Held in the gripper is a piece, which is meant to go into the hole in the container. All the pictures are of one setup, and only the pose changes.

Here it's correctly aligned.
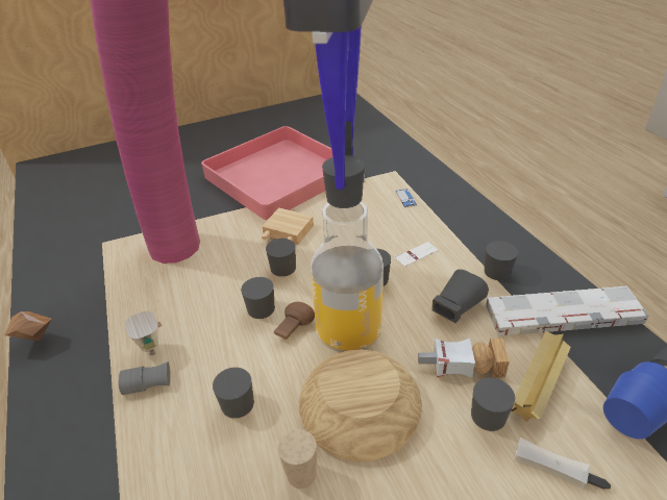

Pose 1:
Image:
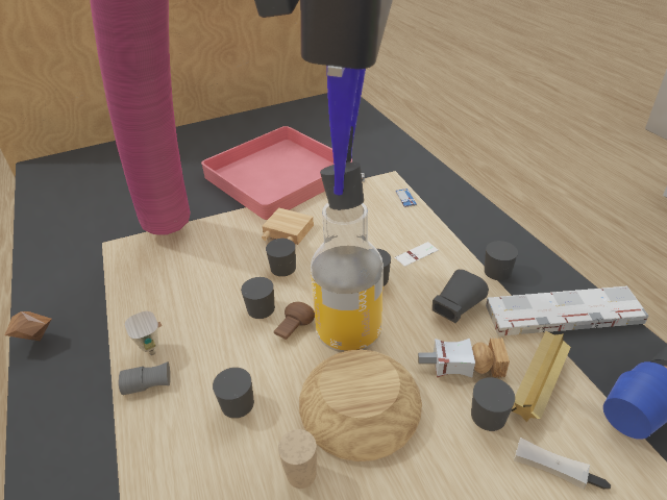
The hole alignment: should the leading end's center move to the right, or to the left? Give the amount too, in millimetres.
1.9 mm left

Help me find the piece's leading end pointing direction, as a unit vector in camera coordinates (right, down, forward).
[0.19, 0.90, 0.39]
